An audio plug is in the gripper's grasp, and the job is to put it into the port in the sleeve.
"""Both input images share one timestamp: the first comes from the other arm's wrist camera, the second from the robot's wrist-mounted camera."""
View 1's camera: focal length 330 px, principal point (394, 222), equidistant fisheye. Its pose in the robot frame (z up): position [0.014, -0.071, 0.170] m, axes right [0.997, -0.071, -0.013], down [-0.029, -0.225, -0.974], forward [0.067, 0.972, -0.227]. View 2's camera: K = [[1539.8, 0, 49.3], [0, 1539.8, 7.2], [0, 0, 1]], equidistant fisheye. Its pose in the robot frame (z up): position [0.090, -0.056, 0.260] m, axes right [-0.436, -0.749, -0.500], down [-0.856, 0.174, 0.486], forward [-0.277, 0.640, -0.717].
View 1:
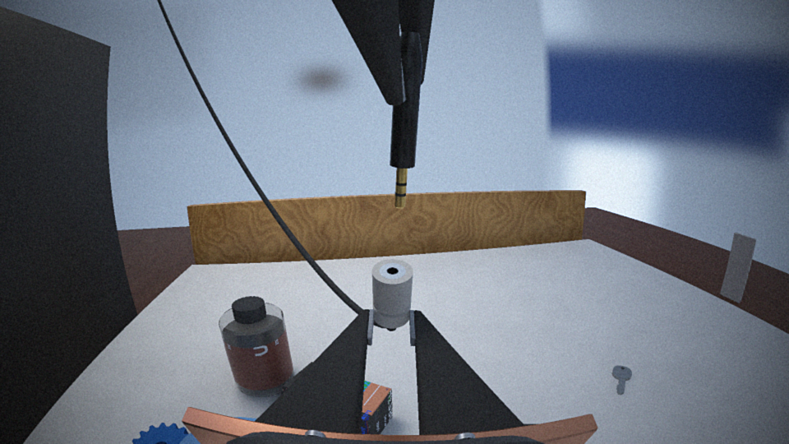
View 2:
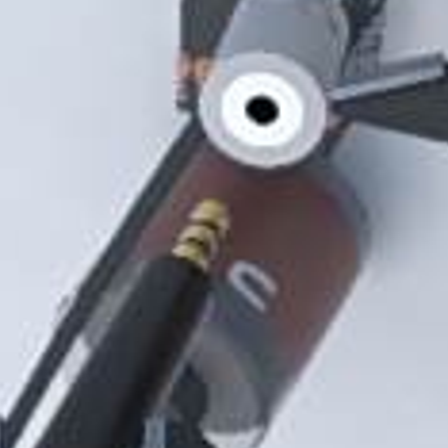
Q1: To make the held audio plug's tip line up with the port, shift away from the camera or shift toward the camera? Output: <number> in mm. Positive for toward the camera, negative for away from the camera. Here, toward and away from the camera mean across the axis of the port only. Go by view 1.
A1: 0.0
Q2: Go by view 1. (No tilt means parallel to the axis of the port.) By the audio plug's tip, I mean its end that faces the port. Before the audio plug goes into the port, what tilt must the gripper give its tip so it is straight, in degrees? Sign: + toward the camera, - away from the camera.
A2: -3.8°
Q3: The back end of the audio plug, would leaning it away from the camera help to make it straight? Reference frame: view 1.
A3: No
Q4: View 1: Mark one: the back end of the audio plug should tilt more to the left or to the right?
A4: left
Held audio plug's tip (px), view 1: (399, 207)
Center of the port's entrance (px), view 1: (392, 270)
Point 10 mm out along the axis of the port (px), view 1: (393, 247)
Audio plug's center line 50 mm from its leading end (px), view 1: (409, 46)
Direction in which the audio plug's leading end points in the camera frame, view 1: [-0.05, 0.91, 0.42]
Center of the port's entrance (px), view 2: (262, 110)
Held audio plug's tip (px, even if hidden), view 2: (213, 213)
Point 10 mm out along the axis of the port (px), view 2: (247, 152)
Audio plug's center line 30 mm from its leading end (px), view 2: (120, 389)
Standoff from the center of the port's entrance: 25.7 mm
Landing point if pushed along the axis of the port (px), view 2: (256, 96)
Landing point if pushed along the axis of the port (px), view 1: (397, 271)
